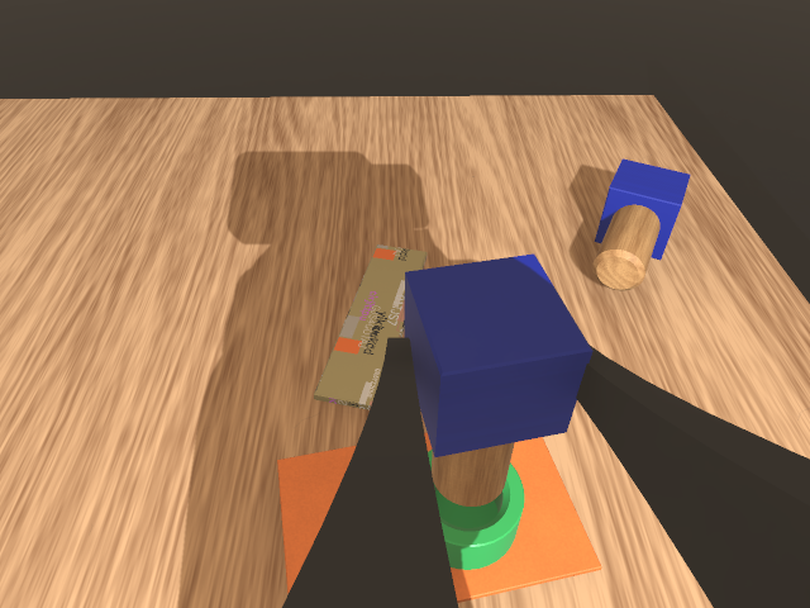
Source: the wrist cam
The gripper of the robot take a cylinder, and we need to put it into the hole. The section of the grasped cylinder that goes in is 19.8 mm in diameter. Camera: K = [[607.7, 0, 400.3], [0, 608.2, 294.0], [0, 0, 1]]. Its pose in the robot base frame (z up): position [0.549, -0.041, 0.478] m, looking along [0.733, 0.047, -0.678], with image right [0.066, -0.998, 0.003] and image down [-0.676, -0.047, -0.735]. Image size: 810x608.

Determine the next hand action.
It's lined up and straight, so slide it straight in.
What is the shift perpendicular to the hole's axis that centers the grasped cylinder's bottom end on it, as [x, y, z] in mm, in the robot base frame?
[-0.1, -0.1, 0.0]
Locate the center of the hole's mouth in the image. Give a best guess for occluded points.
(466, 489)
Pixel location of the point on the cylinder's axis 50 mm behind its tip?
(486, 349)
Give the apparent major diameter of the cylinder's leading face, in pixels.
60 px
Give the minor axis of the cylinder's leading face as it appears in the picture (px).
52 px
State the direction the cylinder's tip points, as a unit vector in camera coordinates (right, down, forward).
[0.00, 0.73, 0.68]
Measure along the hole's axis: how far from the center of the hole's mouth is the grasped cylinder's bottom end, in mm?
6.9 mm
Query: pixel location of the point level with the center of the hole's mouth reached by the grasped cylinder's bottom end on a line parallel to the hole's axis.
(466, 489)
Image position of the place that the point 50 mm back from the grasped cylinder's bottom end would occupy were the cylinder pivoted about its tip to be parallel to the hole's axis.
(486, 349)
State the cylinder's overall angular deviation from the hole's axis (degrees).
0.0°
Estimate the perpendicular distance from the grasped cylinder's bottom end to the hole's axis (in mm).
0.1 mm
